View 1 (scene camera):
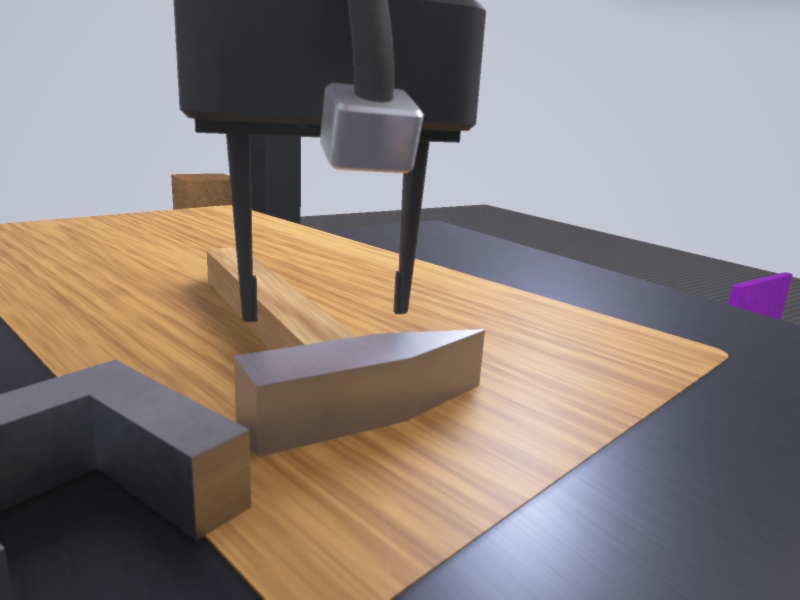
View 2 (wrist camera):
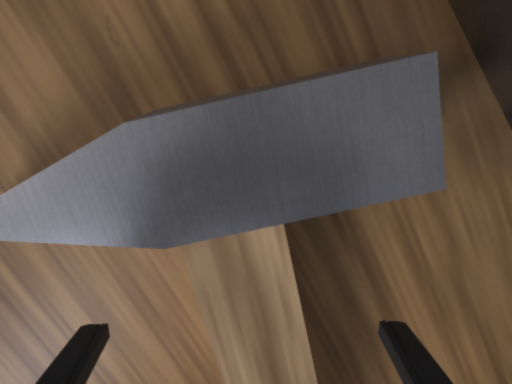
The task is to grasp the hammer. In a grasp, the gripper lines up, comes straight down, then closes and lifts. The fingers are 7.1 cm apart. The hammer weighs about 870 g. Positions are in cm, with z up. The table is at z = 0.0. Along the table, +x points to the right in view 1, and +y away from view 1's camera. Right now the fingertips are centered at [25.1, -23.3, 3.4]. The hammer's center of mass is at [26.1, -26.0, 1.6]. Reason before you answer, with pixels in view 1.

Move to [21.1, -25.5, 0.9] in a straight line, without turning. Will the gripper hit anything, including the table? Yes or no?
Path of the gripper's tip: [328, 316] to [241, 375]
Height above the table: 3.4 cm to 0.9 cm
After 2.5 cm, a finger hits the hammer at [357, 337].
Answer: Yes
